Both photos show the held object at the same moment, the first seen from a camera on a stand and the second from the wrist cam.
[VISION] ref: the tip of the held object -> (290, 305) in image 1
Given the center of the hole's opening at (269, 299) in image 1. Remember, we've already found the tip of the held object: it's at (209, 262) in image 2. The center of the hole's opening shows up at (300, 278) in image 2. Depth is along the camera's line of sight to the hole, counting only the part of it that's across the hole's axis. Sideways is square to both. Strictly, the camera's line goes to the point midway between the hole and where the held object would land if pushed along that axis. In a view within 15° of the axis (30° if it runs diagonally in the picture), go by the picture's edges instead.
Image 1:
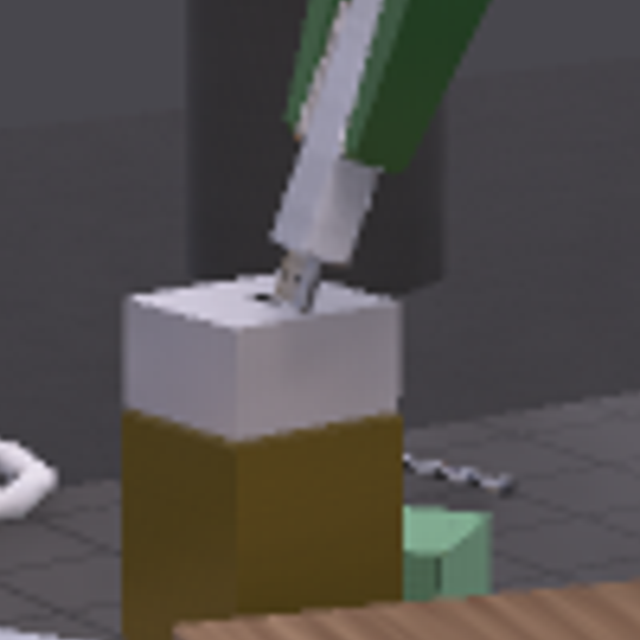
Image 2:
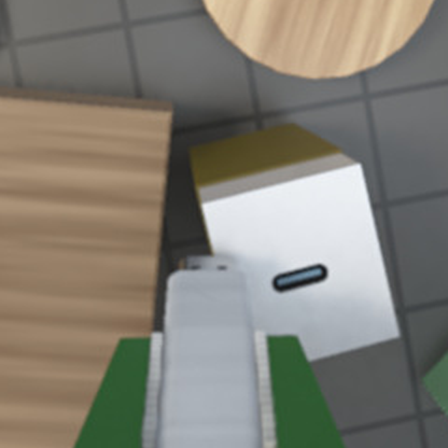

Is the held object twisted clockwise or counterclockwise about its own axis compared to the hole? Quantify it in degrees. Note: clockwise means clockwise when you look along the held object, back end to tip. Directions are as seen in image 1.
13.1° clockwise
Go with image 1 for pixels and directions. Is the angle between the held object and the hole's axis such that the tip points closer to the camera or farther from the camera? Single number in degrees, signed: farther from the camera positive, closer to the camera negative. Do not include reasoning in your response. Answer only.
-6.1
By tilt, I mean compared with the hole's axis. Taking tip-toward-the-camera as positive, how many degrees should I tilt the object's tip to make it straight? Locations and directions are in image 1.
-6.1 degrees
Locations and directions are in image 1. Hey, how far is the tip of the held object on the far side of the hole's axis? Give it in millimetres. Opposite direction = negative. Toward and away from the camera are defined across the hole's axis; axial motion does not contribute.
-14
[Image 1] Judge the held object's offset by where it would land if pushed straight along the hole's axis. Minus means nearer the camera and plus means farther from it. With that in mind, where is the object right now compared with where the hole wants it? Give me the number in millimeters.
-14 mm
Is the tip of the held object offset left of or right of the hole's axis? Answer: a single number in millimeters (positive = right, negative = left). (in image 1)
3
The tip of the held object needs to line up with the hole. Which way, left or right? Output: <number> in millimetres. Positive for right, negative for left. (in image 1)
-3
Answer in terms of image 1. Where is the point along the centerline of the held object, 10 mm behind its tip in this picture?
(315, 231)
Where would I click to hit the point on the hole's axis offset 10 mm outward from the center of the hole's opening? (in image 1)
(269, 224)
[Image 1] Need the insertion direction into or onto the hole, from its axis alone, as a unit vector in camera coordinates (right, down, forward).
[0.00, 0.97, 0.25]
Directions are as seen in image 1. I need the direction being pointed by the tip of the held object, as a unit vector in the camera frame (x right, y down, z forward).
[-0.32, 0.94, 0.14]
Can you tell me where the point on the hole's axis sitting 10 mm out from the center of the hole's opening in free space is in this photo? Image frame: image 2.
(311, 296)
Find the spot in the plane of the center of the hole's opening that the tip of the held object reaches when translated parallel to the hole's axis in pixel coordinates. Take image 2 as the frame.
(208, 259)
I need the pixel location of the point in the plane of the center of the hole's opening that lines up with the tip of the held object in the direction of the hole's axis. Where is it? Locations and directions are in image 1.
(290, 321)
